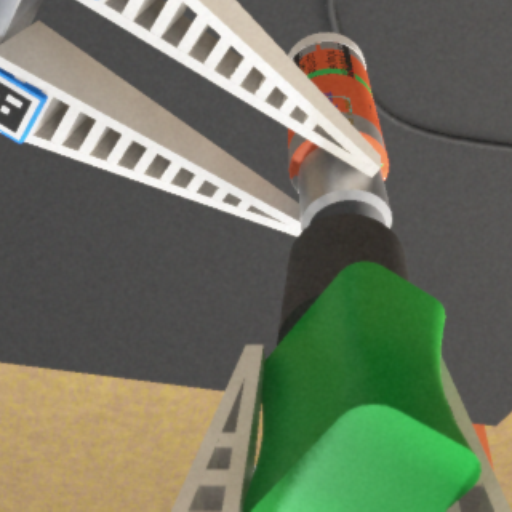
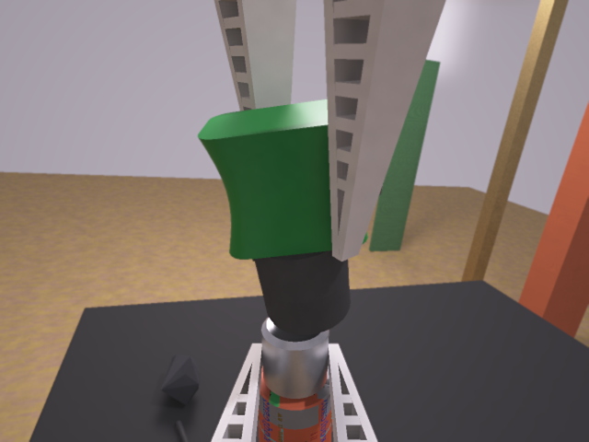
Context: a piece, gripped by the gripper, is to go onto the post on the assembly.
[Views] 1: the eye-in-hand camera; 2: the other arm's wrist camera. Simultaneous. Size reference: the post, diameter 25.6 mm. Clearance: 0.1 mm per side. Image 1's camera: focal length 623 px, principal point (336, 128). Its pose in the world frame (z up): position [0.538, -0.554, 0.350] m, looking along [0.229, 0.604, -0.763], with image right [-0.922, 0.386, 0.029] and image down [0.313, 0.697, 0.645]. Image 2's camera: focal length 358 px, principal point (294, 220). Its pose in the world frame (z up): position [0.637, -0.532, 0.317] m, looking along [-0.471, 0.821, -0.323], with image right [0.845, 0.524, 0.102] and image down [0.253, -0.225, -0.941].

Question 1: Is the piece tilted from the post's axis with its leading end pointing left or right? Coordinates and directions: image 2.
Right
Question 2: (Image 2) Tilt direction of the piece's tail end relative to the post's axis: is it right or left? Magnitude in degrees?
Left, 7 degrees
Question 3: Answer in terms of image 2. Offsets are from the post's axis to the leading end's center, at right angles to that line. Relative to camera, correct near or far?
Near
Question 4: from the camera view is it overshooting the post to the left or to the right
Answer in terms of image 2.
to the right
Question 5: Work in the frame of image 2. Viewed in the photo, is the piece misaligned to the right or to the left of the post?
Right
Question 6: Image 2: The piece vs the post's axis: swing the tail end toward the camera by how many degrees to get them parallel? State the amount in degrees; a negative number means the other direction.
-12
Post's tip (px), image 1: (347, 229)
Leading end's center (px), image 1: (347, 263)
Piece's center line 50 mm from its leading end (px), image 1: (349, 412)
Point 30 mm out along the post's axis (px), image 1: (359, 318)
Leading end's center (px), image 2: (308, 302)
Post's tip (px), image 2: (295, 323)
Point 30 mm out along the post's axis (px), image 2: (295, 250)
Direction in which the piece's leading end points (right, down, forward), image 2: [0.13, 0.85, 0.51]
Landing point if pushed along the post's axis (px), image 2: (307, 319)
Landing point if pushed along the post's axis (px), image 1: (344, 243)
